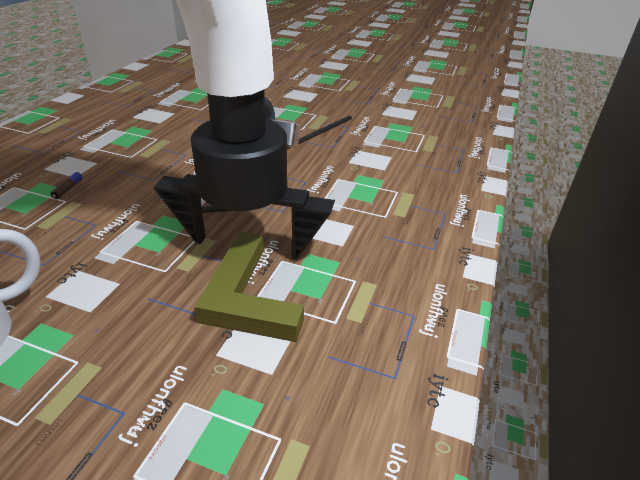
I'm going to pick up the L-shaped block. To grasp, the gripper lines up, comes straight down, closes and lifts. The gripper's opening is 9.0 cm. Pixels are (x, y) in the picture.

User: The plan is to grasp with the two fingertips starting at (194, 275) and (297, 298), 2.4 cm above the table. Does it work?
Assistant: No
